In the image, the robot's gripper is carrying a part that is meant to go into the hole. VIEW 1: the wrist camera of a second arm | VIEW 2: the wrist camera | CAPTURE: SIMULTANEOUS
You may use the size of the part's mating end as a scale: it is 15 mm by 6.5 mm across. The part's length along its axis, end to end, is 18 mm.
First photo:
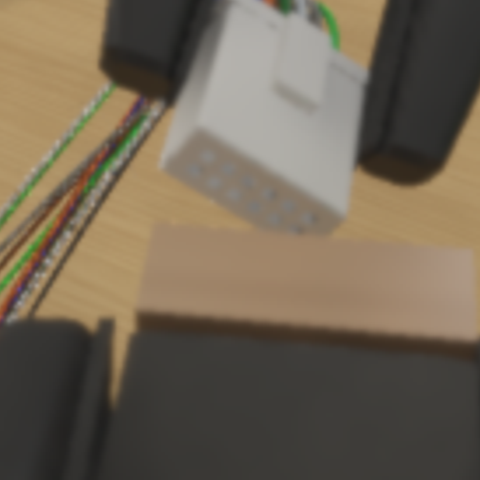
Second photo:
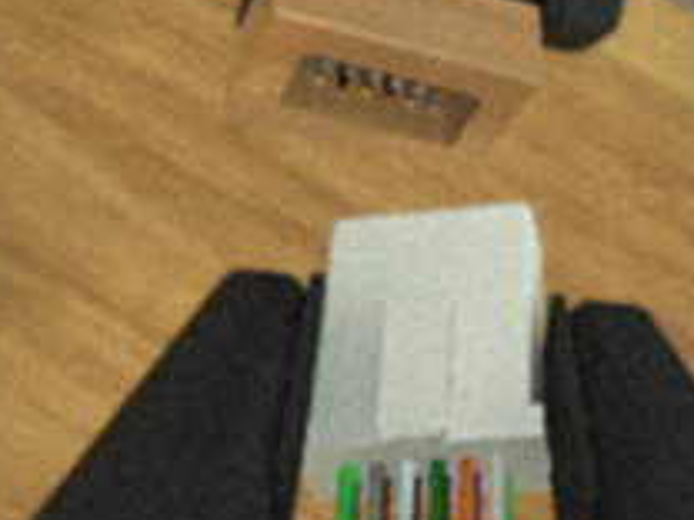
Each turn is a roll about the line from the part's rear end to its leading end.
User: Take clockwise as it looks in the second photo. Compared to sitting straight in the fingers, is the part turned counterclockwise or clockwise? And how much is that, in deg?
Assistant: 17° counterclockwise
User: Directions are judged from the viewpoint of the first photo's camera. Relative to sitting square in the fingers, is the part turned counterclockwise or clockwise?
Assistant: clockwise
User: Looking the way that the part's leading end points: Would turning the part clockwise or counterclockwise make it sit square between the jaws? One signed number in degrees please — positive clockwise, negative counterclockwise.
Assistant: 17
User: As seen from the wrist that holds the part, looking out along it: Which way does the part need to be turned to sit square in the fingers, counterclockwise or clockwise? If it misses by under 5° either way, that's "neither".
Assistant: clockwise
